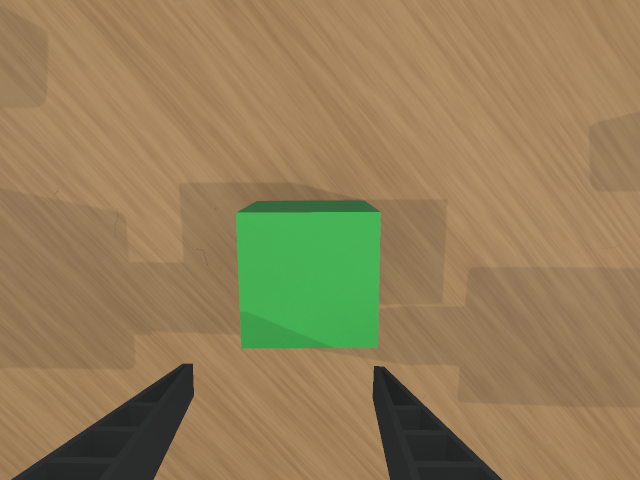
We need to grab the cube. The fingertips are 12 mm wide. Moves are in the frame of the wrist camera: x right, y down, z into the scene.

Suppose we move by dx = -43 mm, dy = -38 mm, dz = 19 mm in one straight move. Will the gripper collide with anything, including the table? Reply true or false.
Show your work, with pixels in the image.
Path of the gripper's tip: (283, 380) to (176, 264)
Height above the table: 42 mm to 16 mm
After 13 mm, a finger hits the cube at (346, 347).
Answer: true
